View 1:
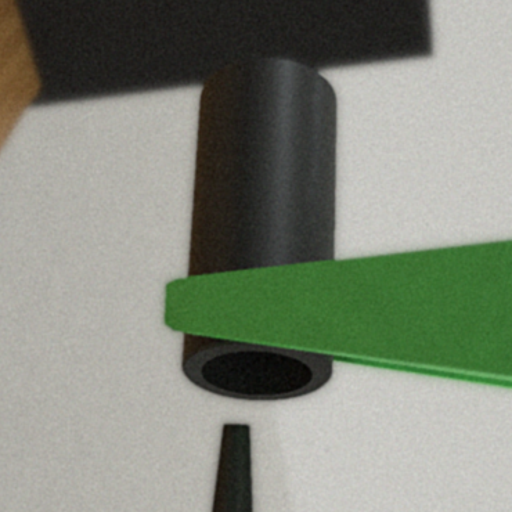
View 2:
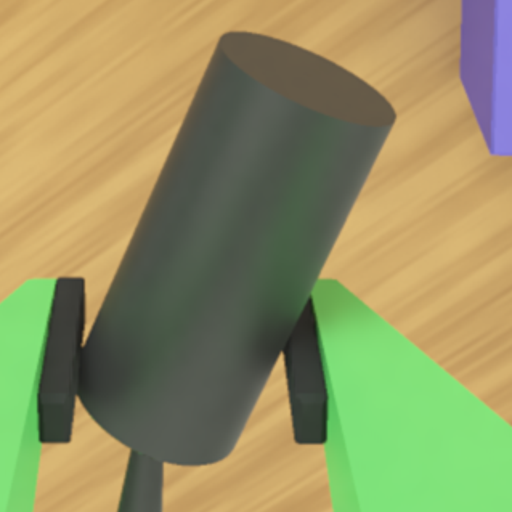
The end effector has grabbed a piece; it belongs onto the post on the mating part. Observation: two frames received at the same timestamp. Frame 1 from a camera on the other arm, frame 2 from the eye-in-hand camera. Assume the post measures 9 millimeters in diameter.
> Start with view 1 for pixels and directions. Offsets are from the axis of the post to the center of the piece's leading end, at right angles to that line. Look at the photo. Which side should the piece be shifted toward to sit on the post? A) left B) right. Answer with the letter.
A
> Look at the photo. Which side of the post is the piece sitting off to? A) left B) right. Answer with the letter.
B
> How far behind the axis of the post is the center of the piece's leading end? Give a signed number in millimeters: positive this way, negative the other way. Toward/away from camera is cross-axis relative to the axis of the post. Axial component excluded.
-0.2
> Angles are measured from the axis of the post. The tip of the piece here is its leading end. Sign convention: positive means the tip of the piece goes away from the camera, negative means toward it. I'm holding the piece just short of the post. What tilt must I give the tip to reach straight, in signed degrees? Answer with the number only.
16.1
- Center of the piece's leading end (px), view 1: [256, 374]
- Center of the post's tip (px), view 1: [236, 423]
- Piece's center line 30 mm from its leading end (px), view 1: [268, 106]
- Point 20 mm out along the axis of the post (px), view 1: [246, 214]
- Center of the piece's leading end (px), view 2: [154, 405]
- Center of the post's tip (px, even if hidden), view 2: [148, 442]
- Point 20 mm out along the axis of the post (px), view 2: [175, 226]
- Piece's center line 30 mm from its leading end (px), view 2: [305, 81]
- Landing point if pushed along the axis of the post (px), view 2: [147, 455]
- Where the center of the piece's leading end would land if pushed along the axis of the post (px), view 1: [254, 424]
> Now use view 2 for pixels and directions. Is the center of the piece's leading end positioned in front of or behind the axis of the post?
In front
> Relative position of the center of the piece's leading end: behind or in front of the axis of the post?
In front
